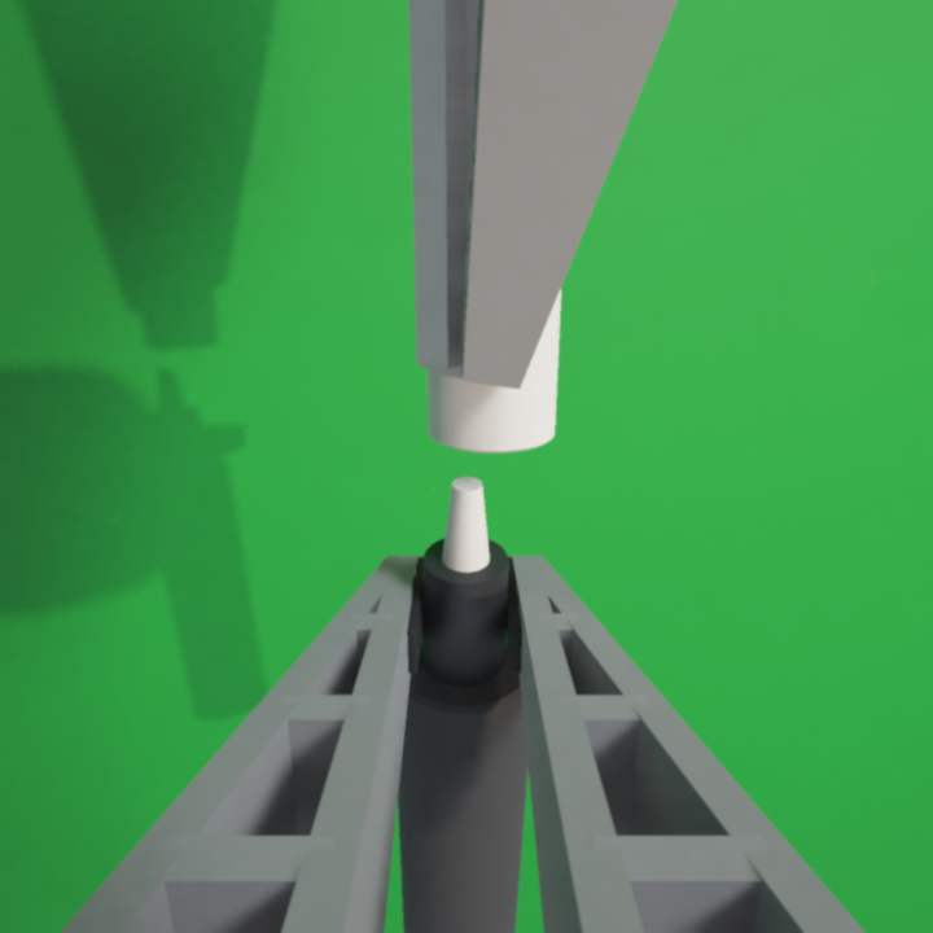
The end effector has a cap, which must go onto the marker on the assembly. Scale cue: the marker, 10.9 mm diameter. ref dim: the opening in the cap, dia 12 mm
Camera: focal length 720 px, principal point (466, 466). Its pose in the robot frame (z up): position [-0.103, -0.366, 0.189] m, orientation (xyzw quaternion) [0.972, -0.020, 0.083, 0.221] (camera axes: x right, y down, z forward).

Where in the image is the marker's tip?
(467, 483)

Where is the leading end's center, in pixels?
(491, 433)

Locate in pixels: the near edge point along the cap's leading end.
(491, 453)

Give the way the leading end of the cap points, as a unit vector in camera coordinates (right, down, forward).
[0.00, 0.94, 0.34]

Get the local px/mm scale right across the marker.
9.2

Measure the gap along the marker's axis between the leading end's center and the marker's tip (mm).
4.5

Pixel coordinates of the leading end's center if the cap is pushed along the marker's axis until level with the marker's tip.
(489, 469)

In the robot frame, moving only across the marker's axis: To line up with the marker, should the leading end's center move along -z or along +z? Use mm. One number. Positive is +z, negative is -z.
3.0

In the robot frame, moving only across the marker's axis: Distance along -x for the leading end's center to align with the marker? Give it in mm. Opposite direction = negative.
3.1

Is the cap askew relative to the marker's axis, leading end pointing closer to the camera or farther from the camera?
Closer

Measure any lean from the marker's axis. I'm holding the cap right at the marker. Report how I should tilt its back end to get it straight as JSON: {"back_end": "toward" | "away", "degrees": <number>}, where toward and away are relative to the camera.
{"back_end": "toward", "degrees": 7.7}

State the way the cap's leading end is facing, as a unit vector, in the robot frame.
[-0.02, -0.99, 0.10]

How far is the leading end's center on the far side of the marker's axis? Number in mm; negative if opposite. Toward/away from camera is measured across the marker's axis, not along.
3.5

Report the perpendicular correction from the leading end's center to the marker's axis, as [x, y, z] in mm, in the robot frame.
[-3.1, -0.1, 3.0]
